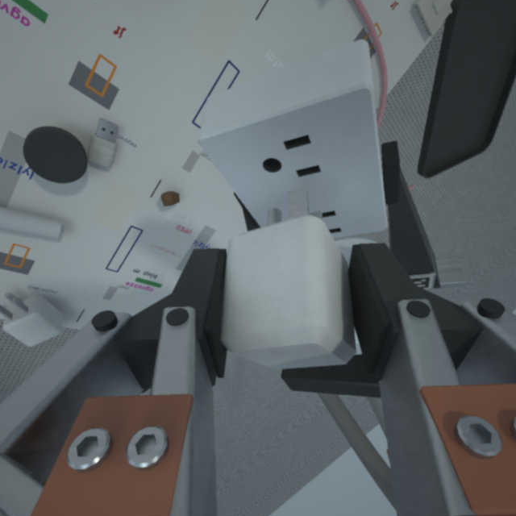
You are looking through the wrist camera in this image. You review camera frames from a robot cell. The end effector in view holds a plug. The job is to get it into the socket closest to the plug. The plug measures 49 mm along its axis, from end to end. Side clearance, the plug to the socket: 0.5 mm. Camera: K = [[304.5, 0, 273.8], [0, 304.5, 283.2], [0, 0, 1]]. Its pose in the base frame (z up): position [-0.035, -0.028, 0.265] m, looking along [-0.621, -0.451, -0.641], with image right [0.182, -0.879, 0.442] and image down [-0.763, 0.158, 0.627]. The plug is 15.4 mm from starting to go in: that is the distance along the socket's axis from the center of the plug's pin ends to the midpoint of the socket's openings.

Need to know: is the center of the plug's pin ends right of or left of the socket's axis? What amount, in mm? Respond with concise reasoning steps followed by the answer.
Leading end at [290, 206], socket at [288, 161]
Gap along the axis ≈ 15.4 mm
Pushed straight in, it lands at [292, 170]
Its miss has a component of 4.5 px right
Scale that way ≈ 2.94 px/mm
Offset = 4.5 / 2.94 = 1.5 mm
Final answer: right, 1.5 mm
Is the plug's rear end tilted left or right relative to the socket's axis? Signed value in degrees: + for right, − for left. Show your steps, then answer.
Leading end at [290, 206]
30 mm back along its center line: [291, 290]
If it were straight, that would be at [286, 291]
The difference has a component of 5.0 px right
At about 3.5 px/mm, that's 5.0 / 3.5 = 1.4 mm
Its rear end leans asin(1.4 / 30) = 3° that way, so its leading end points left
Final answer: 3
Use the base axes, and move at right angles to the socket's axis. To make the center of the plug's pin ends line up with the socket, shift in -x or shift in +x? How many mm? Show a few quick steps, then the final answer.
Move right ≈ -1.5 mm, along [0.16, -0.85, 0.50]
Move away from the camera ≈ -4.0 mm, along [-0.87, -0.36, -0.33]
x: -1.5 × 0.16 + -4.0 × -0.87 = 3.2 mm
Final answer: +x, 3.2 mm
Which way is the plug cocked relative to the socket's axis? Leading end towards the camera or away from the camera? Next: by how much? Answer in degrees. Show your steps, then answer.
If it were straight, the plug would be seen about 52° from end-on
It's seen about 50° from end-on
Its rear end leans 52 - 50 = 2° towards the camera, so its leading end points away from the camera
Final answer: away, 2°
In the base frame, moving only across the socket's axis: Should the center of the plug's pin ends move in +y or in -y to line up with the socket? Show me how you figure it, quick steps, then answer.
Move right ≈ -1.5 mm, along [0.16, -0.85, 0.50]
Move away from the camera ≈ -4.0 mm, along [-0.87, -0.36, -0.33]
y: -1.5 × -0.85 + -4.0 × -0.36 = 2.7 mm
Final answer: +y
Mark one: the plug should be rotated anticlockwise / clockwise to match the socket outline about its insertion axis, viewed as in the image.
clockwise
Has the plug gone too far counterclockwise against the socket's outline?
Yes
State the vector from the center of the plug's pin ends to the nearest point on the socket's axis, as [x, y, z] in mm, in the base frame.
[3.2, 2.7, 0.6]
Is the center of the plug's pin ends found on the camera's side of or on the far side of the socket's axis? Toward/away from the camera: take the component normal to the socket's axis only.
far side
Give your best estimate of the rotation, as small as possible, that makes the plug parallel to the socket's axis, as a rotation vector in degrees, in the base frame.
[-2, -3, 0]
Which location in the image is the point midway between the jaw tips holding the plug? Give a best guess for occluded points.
[289, 271]
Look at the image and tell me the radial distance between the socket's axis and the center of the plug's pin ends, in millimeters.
4.3 mm
